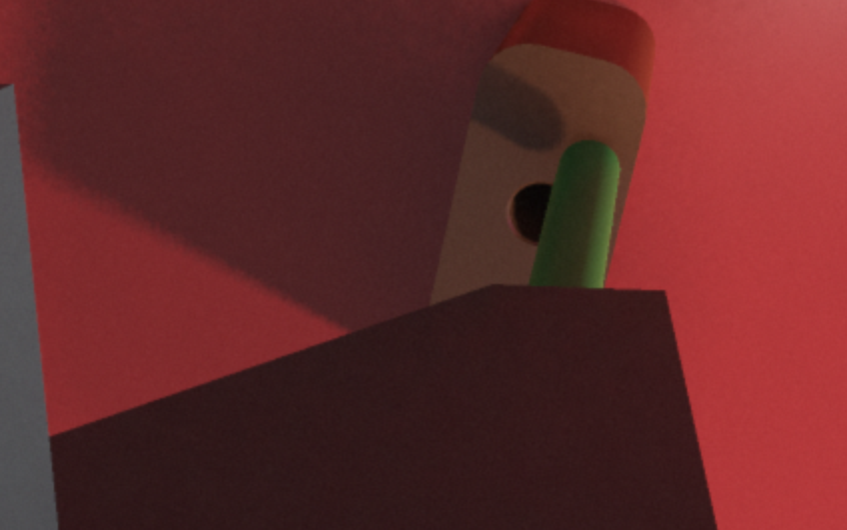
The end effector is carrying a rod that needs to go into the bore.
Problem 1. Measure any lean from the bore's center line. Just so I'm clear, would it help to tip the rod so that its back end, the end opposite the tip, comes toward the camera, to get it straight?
Yes
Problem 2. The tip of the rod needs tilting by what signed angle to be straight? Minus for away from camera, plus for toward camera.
-6°
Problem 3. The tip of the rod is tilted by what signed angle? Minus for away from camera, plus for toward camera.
+6°
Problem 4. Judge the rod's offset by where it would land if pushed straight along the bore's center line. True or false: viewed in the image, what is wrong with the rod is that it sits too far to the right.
True
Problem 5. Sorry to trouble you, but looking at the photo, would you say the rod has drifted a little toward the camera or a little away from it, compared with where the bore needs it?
toward
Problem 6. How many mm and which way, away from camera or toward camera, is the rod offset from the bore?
8.5 mm toward the camera.
